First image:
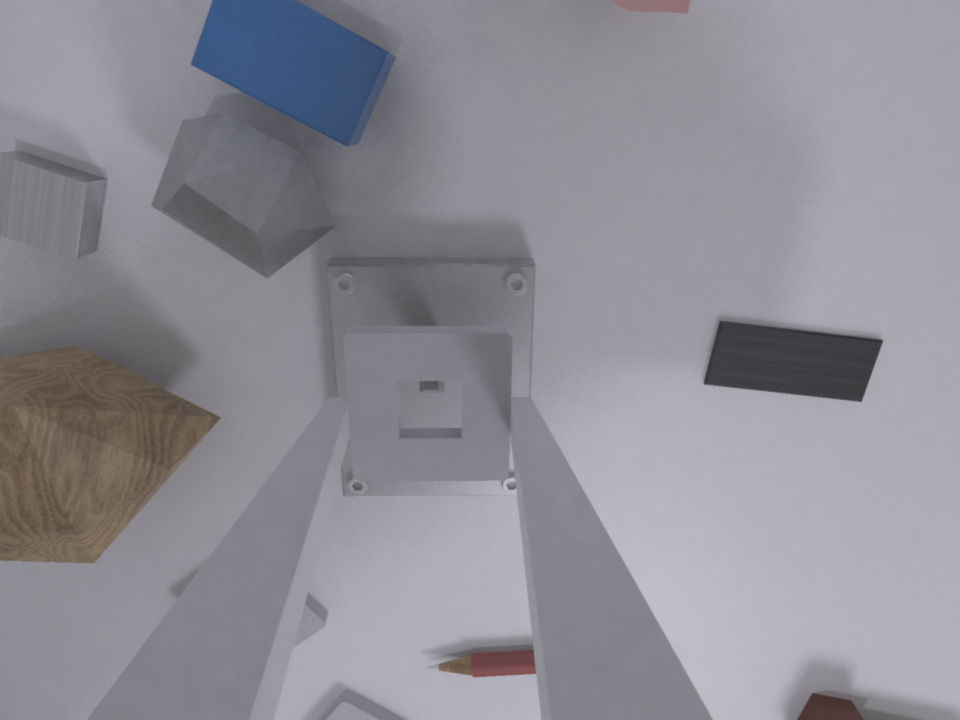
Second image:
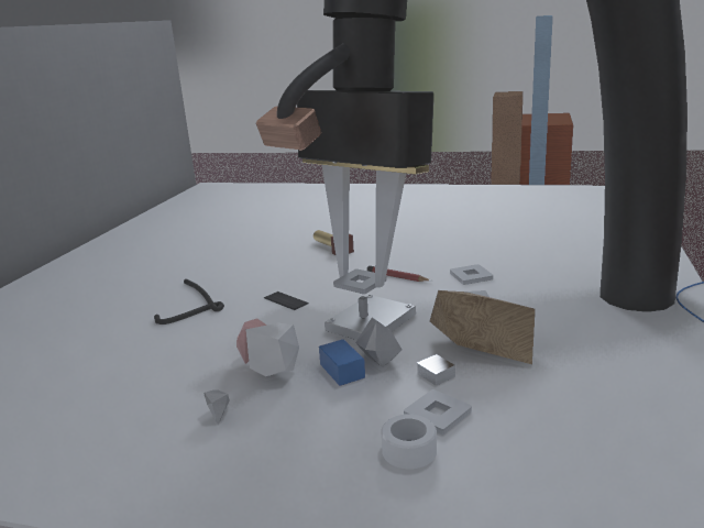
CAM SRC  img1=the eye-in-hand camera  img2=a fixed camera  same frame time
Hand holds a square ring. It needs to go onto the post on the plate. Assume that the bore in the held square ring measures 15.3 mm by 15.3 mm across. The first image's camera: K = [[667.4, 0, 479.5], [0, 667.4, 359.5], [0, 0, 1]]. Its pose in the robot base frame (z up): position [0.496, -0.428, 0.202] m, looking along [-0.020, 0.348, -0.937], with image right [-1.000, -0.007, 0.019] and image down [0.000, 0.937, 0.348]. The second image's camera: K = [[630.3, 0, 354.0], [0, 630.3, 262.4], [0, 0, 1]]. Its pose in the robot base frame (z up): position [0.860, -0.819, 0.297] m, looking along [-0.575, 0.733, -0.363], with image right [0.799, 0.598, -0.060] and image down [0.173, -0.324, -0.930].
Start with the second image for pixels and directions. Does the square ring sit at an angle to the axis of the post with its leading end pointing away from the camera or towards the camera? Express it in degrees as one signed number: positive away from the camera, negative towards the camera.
0
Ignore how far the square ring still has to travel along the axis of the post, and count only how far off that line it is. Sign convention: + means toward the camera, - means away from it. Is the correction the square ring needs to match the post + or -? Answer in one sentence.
The correction is -.
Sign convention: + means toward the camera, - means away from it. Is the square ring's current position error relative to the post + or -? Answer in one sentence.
The error is +.
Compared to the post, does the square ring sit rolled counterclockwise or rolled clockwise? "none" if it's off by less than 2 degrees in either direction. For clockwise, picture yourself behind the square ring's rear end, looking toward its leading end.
none
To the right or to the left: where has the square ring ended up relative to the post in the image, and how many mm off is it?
To the left, 1 mm
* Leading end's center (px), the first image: (430, 400)
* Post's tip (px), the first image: (431, 383)
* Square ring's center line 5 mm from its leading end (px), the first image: (429, 408)
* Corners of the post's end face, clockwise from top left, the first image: (424, 377), (438, 377), (438, 389), (424, 389)
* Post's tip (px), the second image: (362, 296)
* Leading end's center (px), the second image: (360, 283)
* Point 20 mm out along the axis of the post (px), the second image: (361, 278)
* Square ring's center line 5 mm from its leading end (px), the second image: (360, 279)
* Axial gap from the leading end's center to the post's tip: 15 mm
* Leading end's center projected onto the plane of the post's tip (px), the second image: (361, 297)
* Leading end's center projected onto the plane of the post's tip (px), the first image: (433, 378)
